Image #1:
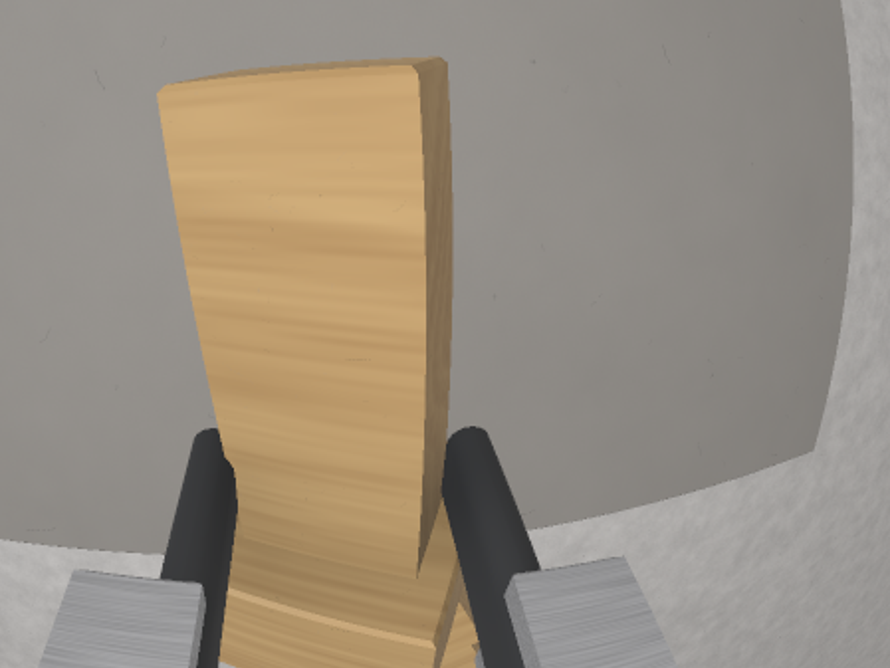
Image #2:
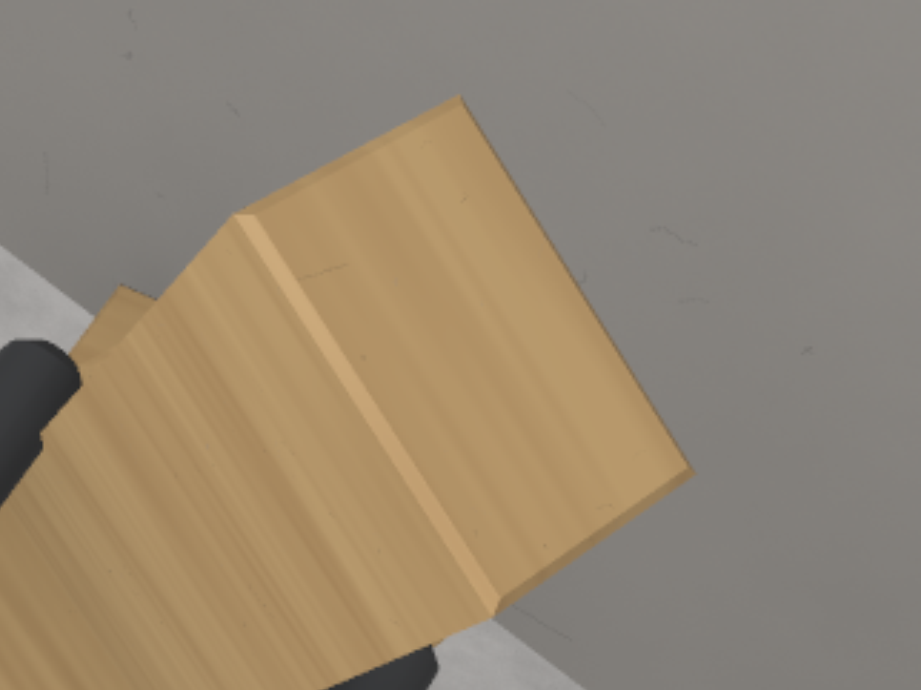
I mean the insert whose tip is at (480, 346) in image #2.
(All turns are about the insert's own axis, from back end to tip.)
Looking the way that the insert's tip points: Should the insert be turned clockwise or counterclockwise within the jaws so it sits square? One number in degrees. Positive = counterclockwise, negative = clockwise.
-22
